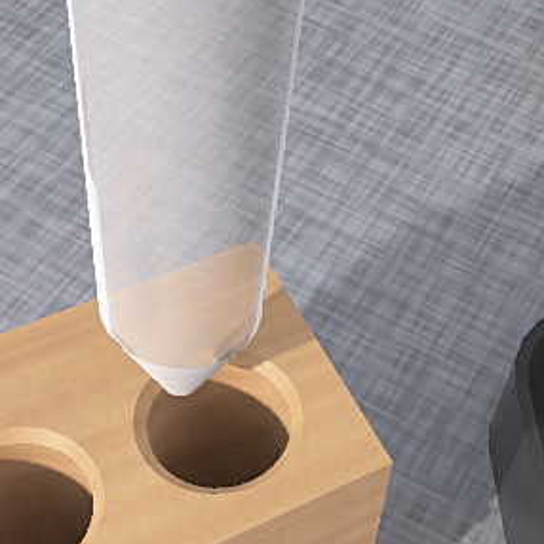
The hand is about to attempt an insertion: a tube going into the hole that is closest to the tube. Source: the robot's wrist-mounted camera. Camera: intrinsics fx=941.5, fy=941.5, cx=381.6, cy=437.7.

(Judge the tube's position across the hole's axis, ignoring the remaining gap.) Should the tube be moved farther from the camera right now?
No

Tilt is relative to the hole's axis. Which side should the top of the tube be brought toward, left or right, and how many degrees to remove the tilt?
Left, 6°

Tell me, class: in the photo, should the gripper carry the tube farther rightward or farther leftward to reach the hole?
It should carry it farther rightward.
